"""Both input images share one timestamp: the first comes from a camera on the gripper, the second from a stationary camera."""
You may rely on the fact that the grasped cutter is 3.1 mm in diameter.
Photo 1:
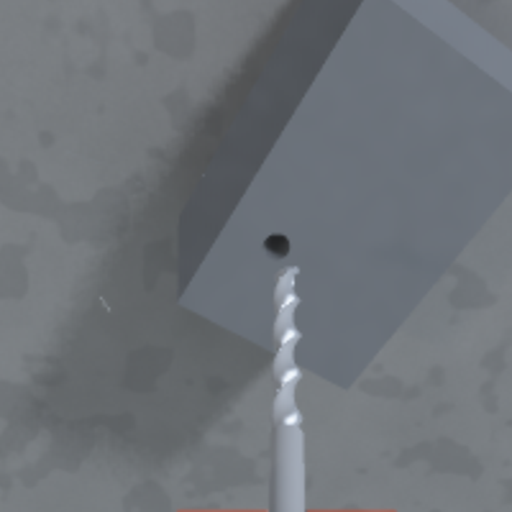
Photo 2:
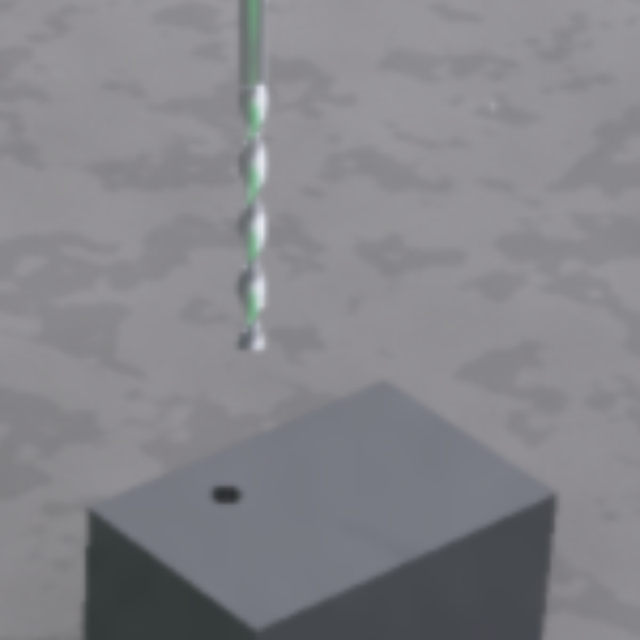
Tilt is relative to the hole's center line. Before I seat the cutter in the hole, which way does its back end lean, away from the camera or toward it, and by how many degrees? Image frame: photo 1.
Toward the camera, by 5 degrees.
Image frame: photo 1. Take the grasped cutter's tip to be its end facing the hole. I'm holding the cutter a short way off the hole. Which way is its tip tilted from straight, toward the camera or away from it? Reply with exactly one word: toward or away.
away
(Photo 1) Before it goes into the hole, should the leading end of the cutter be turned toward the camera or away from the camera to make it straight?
toward
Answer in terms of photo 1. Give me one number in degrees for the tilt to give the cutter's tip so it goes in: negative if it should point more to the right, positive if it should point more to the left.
+3°
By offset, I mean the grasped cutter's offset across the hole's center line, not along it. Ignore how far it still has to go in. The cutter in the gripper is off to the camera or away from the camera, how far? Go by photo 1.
To the camera, 5.9 mm.
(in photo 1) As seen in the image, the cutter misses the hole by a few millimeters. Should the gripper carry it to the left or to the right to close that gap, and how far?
To the left, 0.9 mm
